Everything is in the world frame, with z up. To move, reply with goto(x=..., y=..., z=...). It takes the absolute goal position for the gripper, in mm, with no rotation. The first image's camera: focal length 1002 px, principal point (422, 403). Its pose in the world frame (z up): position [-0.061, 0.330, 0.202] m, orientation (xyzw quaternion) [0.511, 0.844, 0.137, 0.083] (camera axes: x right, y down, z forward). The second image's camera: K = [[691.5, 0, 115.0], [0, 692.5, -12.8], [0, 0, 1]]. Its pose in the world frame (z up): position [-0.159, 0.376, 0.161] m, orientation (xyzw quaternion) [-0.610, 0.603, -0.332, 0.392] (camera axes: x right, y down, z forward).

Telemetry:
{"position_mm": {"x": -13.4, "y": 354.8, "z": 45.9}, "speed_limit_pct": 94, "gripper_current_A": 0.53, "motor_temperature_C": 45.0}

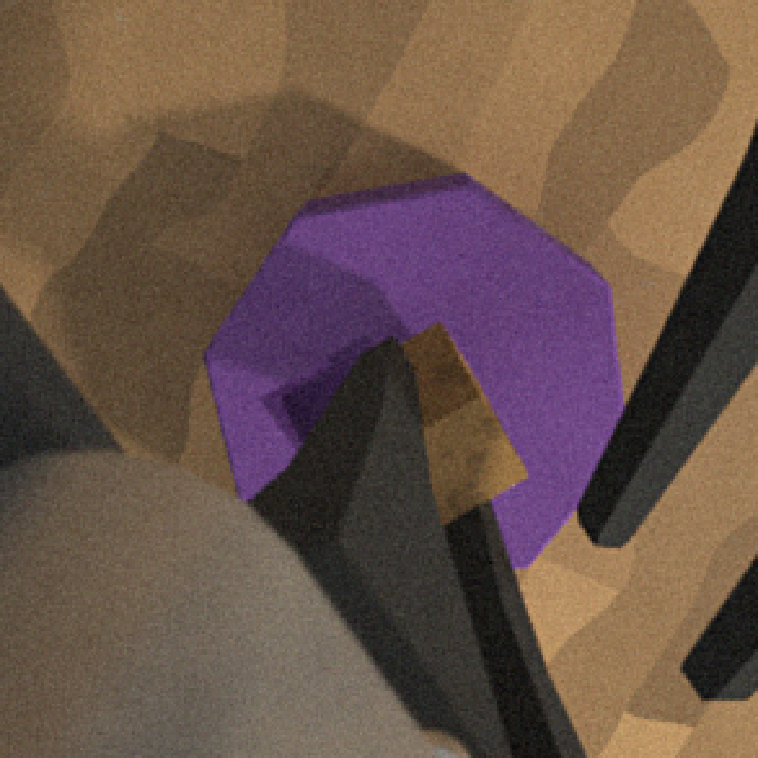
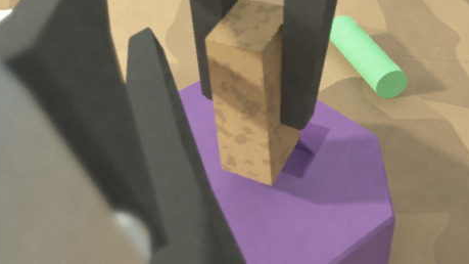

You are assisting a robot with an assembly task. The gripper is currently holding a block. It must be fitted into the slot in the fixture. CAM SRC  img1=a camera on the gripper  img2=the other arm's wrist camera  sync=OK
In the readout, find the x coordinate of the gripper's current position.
-13.4
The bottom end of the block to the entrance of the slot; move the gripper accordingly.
goto(x=0.2, y=345.9, z=37.8)
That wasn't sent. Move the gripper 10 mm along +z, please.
goto(x=-13.4, y=354.8, z=55.9)
